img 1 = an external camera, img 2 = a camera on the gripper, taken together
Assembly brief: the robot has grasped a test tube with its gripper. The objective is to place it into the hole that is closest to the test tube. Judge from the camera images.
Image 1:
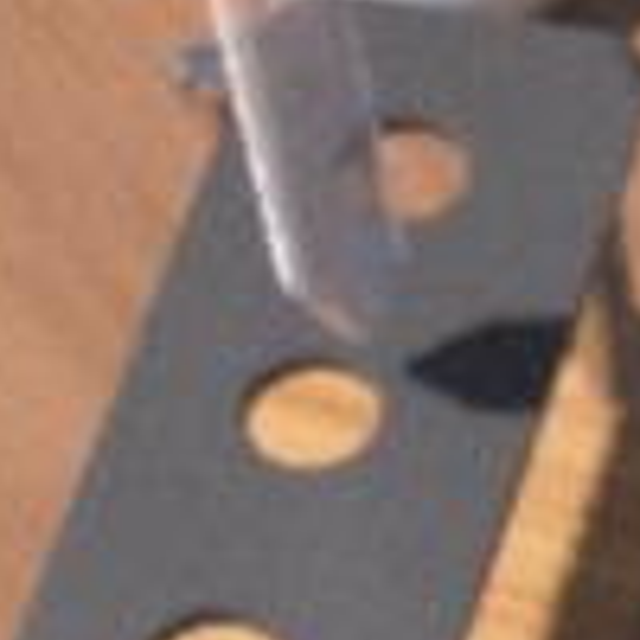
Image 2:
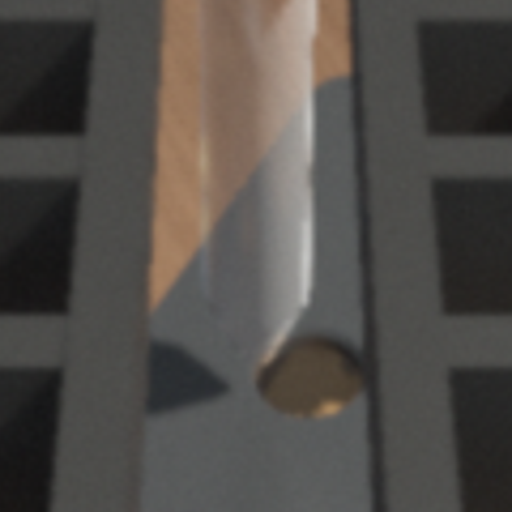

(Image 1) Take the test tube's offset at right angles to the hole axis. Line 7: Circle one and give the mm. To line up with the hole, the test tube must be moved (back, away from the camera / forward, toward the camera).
Forward, toward the camera, 2.7 mm
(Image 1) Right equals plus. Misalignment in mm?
4.3 mm
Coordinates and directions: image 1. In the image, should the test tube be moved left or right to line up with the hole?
Left
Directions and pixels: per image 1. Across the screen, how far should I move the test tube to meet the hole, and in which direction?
4.3 mm to the left
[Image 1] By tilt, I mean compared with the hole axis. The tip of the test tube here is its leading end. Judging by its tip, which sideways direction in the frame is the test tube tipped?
Right
